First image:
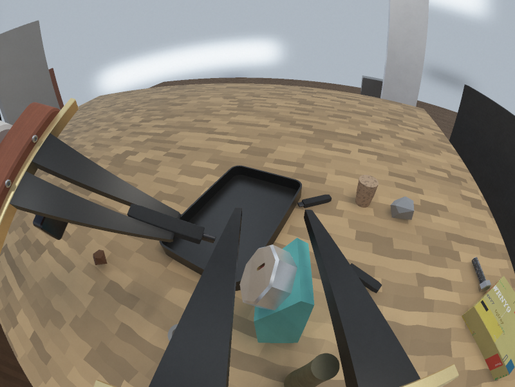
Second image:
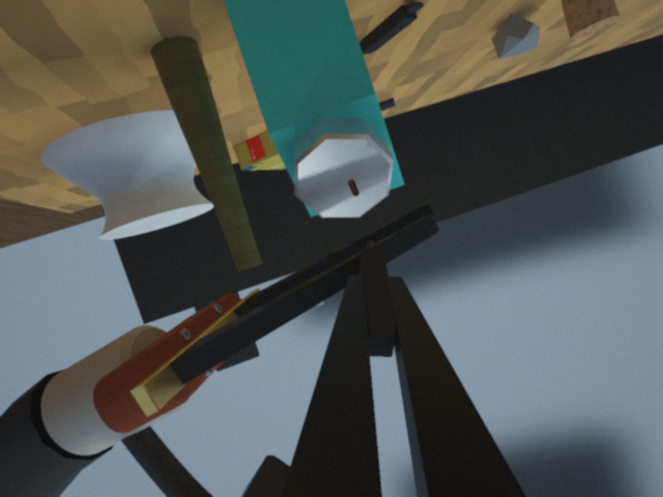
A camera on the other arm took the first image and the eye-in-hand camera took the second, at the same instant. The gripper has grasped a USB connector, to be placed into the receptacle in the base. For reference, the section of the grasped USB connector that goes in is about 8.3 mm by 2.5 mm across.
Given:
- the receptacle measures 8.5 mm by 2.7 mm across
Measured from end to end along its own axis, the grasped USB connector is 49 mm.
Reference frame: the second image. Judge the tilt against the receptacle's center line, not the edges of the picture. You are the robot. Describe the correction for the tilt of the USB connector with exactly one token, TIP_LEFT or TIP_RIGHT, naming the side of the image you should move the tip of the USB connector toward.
TIP_LEFT
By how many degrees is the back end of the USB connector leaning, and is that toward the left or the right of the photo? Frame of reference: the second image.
2°, toward the left.
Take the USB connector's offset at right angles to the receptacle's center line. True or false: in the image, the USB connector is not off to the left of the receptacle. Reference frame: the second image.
True
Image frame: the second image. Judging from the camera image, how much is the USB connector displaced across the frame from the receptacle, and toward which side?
1.4 mm toward the right
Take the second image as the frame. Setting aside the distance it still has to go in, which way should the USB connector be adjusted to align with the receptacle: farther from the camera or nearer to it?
Nearer
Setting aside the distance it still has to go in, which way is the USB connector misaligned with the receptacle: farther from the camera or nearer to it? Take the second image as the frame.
Farther
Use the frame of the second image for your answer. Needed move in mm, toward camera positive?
4.2 mm
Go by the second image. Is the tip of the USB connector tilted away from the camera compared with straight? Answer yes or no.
yes
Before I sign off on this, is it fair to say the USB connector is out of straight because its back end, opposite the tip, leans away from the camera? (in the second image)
No
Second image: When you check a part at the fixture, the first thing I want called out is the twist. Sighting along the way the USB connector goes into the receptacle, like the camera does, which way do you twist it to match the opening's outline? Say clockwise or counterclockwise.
counterclockwise
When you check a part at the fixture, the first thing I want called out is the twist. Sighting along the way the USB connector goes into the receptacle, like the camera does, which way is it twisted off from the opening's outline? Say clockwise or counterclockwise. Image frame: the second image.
clockwise
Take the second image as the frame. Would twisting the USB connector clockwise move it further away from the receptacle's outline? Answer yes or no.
Yes
